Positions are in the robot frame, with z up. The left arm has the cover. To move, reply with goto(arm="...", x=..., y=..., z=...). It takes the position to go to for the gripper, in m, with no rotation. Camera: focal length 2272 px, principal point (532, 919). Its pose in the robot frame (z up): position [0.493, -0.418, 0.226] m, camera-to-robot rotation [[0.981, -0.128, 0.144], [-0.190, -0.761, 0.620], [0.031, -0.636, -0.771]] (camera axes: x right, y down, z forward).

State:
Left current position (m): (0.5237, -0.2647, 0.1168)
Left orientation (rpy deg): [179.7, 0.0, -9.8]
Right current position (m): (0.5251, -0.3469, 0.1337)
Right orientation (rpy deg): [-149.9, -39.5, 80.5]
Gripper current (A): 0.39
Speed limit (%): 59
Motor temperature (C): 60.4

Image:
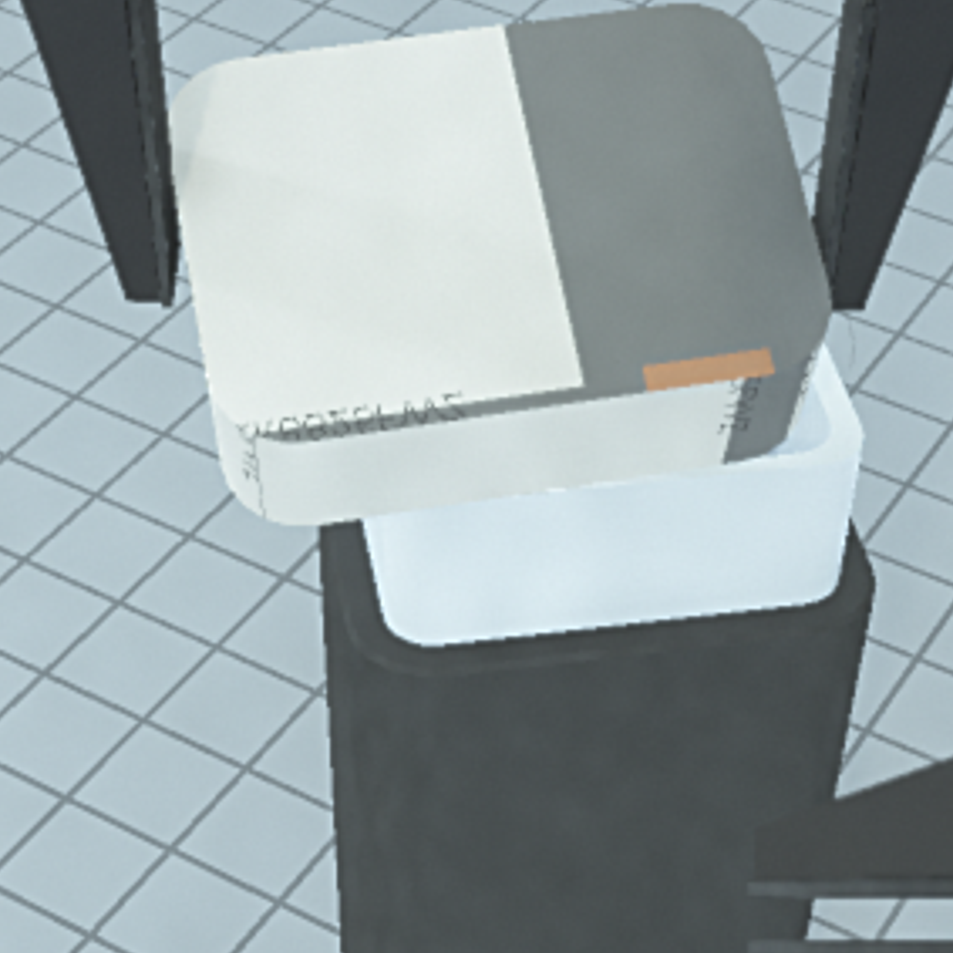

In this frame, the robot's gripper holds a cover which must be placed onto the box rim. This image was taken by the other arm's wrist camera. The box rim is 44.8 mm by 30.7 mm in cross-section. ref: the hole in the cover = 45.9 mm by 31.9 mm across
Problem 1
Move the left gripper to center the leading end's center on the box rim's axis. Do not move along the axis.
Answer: goto(arm="left", x=0.5363, y=-0.2537, z=0.1168)
